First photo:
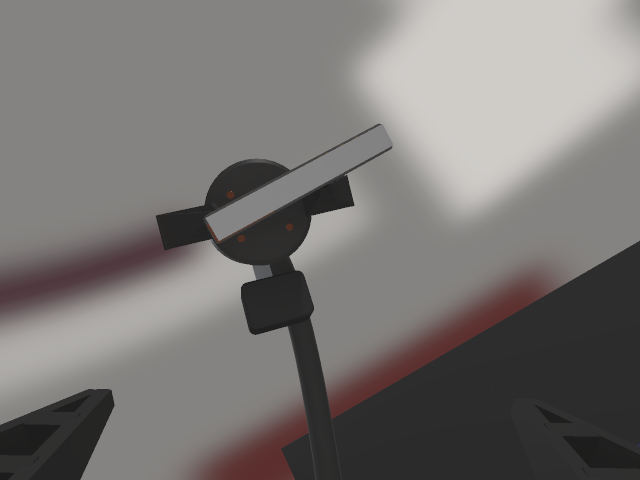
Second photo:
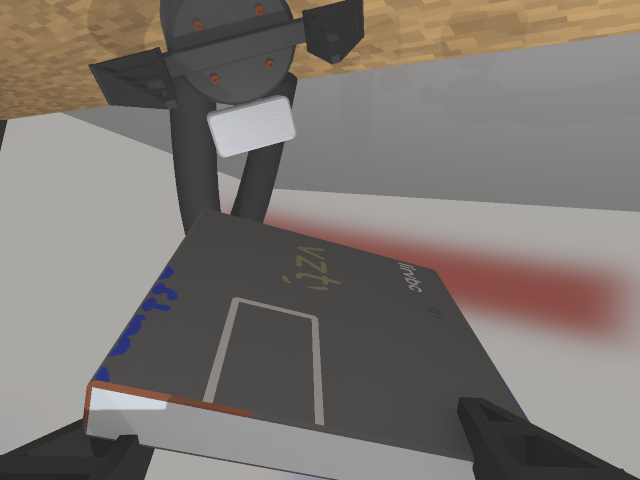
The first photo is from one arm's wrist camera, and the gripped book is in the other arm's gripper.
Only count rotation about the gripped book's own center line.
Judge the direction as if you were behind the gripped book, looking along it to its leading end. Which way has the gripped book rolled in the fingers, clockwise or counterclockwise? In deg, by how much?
16 deg clockwise
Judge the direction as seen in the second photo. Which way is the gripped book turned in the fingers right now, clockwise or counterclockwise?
clockwise
